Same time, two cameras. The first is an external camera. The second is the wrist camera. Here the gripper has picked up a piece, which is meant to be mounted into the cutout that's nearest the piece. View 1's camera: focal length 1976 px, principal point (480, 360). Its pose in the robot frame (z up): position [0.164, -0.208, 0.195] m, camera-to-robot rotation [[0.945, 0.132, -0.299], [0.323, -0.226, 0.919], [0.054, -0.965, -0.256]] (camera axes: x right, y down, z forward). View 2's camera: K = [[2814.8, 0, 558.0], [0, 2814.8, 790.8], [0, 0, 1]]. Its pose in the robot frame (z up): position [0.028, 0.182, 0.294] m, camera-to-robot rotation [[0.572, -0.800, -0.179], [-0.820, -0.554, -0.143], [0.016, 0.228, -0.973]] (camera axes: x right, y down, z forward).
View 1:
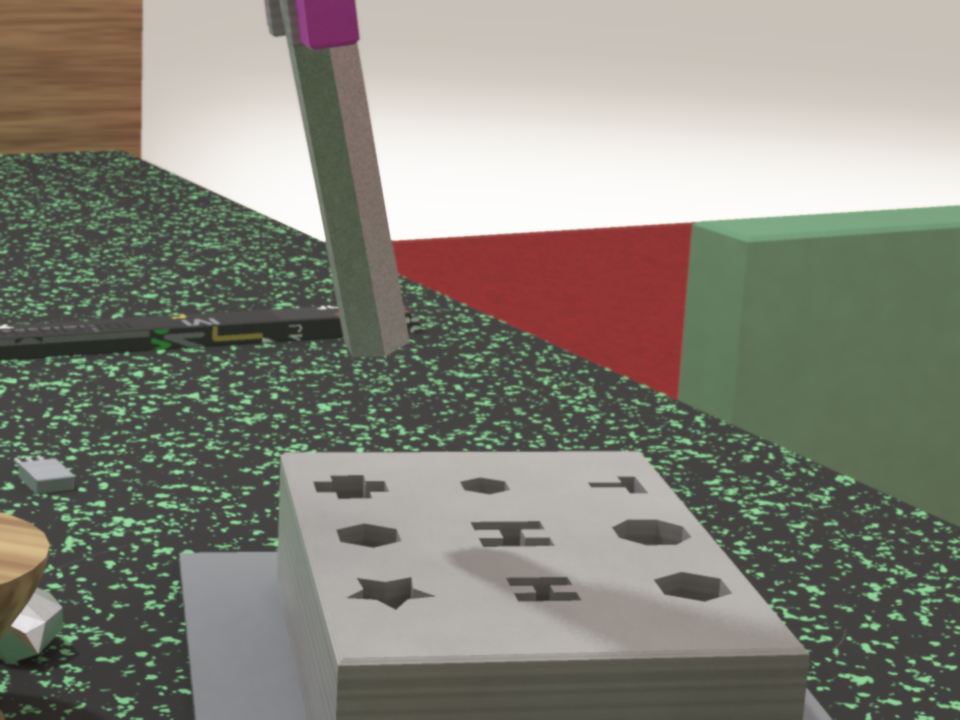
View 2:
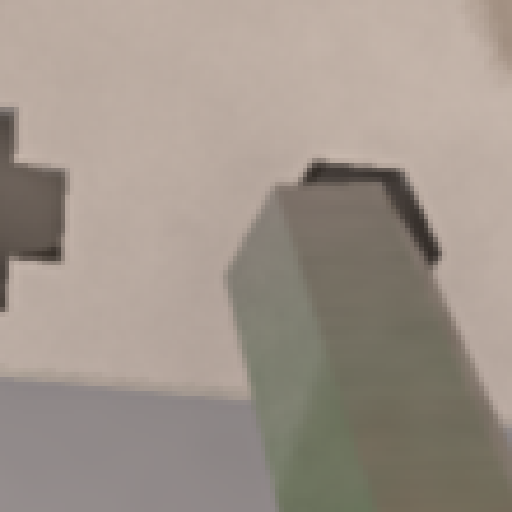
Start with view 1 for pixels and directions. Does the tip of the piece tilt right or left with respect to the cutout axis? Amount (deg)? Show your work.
Tip at (377, 342)
50 mm back along its center line: (338, 132)
If it were straight, that would be at (386, 117)
The difference has a component of 46.8 px left
At about 4.72 px/mm, that's 46.8 / 4.72 = 9.9 mm
Its rear end leans asin(9.9 / 50) = 11° that way, so its tip points right
So: 11° right
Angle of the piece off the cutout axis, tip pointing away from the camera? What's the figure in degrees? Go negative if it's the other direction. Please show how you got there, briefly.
If it were straight, the piece would be seen about 76° from end-on
It's seen about 64° from end-on
Its rear end leans 76 - 64 = 12° closer to the camera, so its tip points farther from the camera
So: 12
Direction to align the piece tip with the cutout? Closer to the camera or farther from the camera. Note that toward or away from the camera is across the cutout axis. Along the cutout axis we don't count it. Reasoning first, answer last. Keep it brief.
Tip at (377, 342), cutout at (368, 535)
Gap along the axis ≈ 45.6 mm
Pushed straight in, it lands at (368, 536)
Its miss has a component of 1.2 px closer to the camera
Scale that way ≈ 1.52 px/mm
Offset = 1.2 / 1.52 = 0.8 mm
So: Farther
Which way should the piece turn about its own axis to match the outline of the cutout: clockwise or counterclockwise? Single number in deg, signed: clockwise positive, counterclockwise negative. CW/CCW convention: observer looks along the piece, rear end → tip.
6
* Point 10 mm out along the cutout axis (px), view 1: (370, 493)
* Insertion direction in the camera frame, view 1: [-0.05, 0.97, 0.26]
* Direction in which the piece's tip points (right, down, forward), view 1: [0.14, 0.88, 0.46]
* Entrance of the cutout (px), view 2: (352, 245)
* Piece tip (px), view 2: (328, 271)
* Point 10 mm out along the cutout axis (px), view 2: (345, 249)
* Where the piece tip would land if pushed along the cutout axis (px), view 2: (360, 246)
